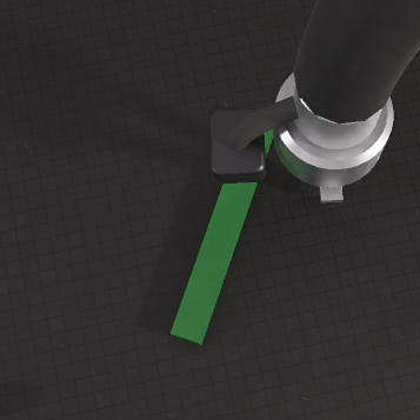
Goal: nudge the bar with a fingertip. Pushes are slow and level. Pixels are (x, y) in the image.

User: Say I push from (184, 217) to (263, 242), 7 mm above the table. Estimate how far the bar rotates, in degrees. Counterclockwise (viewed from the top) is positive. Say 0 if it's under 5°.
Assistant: 21
